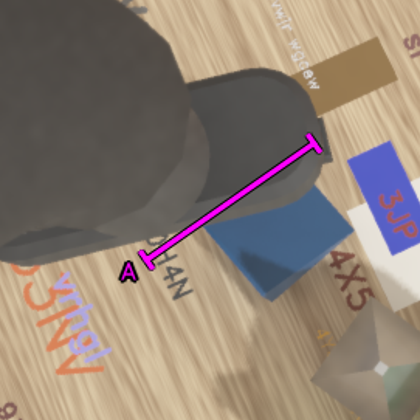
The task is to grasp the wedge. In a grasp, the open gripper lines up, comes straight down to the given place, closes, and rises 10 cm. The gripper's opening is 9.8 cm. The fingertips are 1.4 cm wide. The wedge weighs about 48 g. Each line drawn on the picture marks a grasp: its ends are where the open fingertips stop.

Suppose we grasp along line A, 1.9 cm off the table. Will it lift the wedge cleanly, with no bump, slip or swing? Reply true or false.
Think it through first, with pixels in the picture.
Open fingertips: [146, 260] and [314, 143]
Way in: clear.
The fingers overlap it by 2.3 cm from their tips.
They meet a corner or a slope.
That's too steep for friction to hold.
Answer: false
